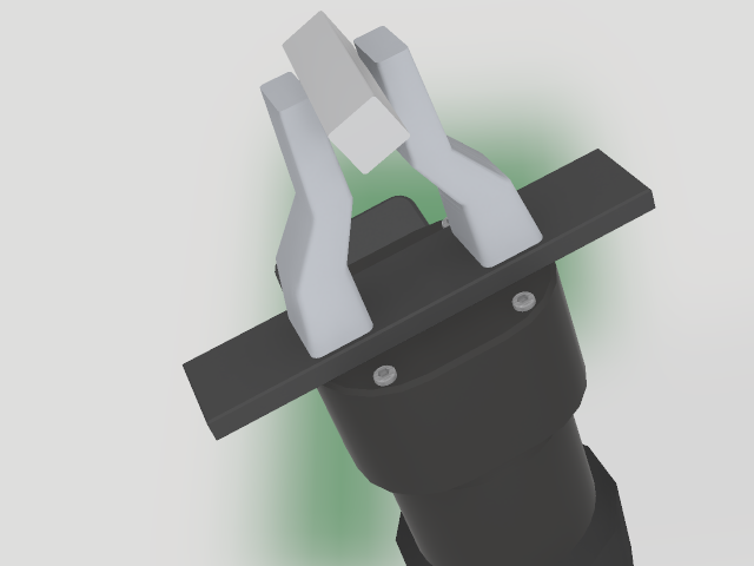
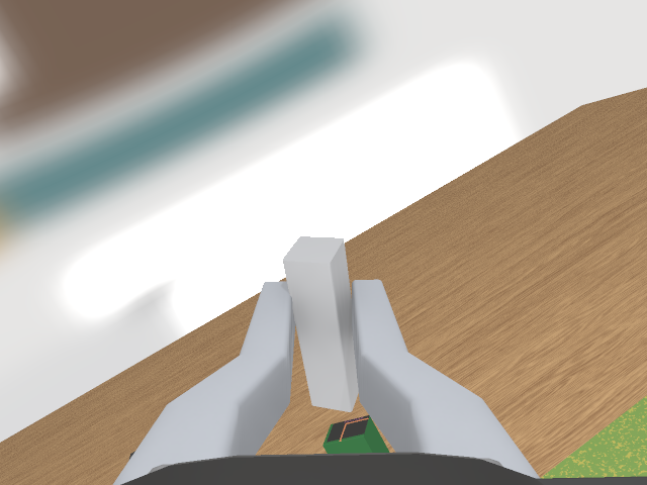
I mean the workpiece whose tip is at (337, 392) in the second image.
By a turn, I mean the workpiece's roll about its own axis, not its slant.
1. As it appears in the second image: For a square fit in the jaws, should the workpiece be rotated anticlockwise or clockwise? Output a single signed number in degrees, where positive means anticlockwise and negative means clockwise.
19.5
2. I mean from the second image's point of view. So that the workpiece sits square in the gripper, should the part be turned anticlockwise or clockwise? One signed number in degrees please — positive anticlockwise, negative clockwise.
19.5
